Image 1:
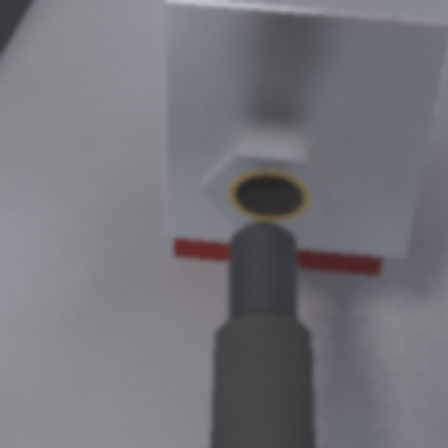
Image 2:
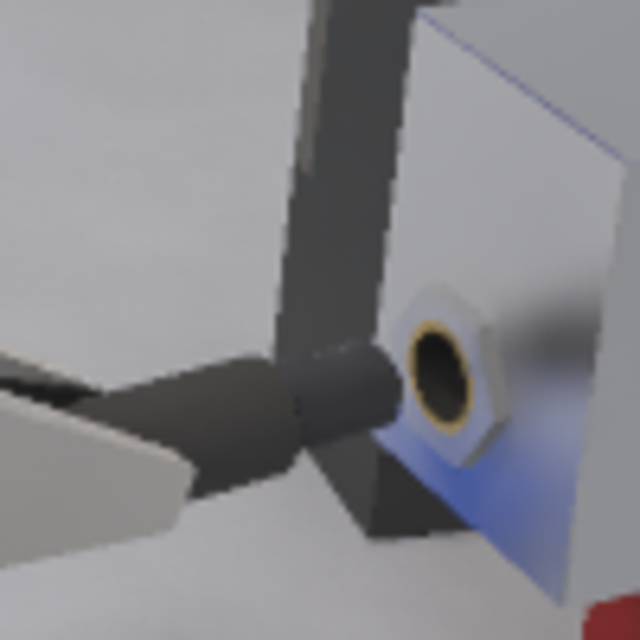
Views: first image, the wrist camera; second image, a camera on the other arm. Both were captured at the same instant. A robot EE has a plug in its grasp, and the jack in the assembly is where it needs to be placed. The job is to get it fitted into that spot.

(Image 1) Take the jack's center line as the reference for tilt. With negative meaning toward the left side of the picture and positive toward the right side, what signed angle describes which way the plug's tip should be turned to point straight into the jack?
+4°
